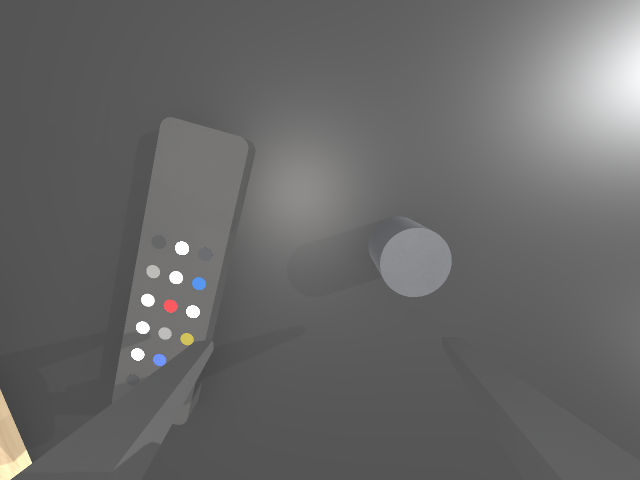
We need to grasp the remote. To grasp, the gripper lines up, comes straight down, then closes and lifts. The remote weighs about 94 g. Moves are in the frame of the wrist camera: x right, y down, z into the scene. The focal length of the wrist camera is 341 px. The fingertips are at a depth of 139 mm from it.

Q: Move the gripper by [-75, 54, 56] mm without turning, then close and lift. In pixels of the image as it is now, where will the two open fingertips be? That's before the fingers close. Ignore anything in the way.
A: [112, 409] and [274, 407]

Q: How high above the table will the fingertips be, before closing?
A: 13 mm

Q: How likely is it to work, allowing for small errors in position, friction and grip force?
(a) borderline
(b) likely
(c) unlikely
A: c

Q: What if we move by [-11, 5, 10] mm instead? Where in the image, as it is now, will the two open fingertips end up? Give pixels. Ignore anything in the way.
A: [196, 349] and [408, 346]

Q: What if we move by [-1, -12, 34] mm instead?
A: [232, 301] and [416, 298]

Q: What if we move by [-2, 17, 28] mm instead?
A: [227, 362] and [416, 359]

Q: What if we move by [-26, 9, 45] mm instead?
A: [192, 335] and [363, 332]

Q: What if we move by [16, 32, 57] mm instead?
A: [271, 369] and [433, 367]

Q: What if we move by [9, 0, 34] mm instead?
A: [252, 324] and [435, 321]

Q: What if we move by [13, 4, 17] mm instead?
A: [254, 342] and [457, 339]

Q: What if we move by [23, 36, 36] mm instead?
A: [280, 393] and [462, 391]
